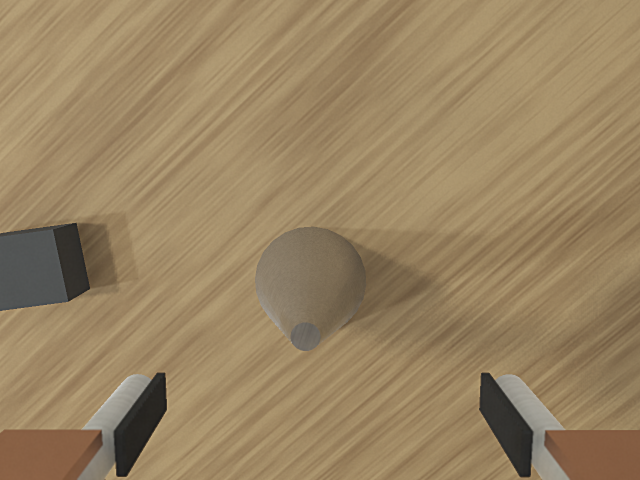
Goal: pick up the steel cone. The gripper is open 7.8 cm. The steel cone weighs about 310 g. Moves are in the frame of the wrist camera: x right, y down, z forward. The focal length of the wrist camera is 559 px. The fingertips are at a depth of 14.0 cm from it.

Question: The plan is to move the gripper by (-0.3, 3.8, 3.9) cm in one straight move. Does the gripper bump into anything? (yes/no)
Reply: no
